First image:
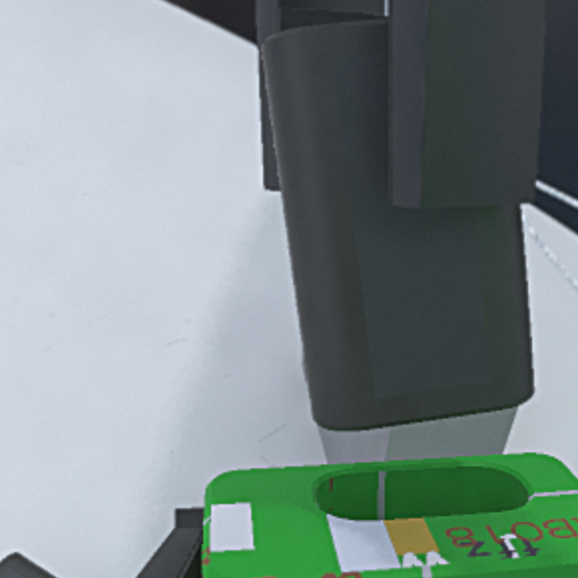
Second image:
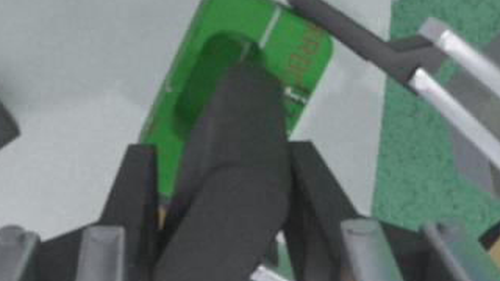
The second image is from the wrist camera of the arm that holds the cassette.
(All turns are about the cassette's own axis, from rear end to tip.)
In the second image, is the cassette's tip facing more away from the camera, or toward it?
away

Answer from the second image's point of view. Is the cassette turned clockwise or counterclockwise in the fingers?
clockwise

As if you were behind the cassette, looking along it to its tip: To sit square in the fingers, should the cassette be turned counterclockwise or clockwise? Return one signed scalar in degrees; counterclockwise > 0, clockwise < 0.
27
